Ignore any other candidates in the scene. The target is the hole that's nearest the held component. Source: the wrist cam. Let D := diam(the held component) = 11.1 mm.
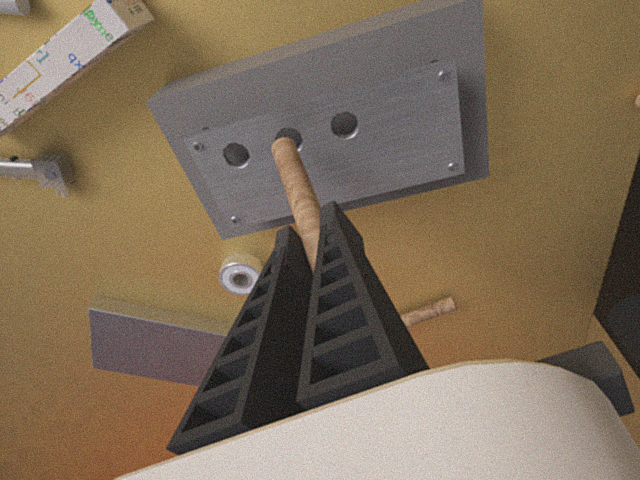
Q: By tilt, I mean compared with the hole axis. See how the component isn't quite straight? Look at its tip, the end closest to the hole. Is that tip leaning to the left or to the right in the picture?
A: Left

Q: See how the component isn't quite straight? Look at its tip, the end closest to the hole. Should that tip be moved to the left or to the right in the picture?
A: Right

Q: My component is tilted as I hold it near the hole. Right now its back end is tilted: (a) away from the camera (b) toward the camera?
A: a

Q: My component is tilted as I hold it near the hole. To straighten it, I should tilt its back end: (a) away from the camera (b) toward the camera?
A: b

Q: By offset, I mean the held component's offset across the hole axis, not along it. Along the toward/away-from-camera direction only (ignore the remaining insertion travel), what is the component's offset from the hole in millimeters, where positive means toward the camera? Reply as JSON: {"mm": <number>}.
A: {"mm": 2.2}

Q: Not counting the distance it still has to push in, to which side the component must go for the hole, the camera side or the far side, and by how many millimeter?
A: To the far side, 2.2 mm.

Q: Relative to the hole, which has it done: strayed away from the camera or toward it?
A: toward

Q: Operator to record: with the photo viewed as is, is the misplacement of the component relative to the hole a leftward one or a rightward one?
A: Leftward
